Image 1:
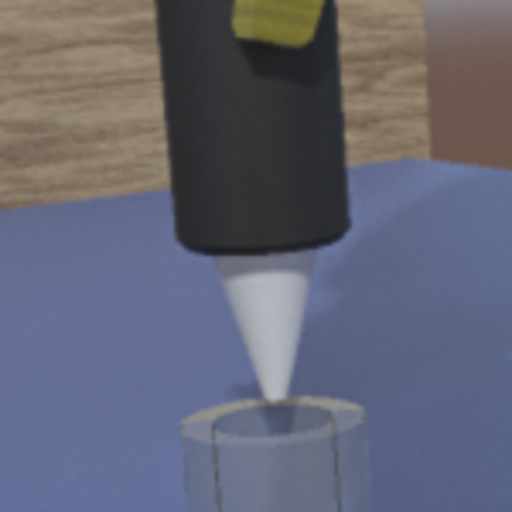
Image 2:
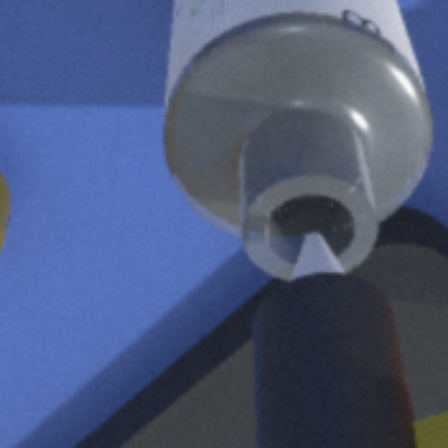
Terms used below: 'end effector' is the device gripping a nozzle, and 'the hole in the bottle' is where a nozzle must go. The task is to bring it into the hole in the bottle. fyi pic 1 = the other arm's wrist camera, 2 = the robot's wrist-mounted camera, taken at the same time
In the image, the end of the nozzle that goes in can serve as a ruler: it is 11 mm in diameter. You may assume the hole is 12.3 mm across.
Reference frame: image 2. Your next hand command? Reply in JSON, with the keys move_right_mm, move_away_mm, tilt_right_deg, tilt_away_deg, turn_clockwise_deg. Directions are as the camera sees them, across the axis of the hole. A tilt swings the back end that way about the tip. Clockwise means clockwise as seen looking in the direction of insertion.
{"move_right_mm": -0.3, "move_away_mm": 0.4, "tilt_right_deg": 0, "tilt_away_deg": 0, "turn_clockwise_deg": 0}
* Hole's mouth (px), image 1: (273, 419)
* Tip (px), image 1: (276, 397)
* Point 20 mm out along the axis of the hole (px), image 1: (258, 220)
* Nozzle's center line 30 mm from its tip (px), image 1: (252, 91)
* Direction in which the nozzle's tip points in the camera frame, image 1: [0.06, 0.97, 0.25]
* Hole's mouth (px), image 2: (310, 231)
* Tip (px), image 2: (313, 239)
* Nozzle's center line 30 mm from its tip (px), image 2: (333, 412)
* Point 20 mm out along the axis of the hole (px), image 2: (322, 335)
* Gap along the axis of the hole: 2.3 mm
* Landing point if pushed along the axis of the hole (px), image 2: (312, 228)
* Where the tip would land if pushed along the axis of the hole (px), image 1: (277, 420)
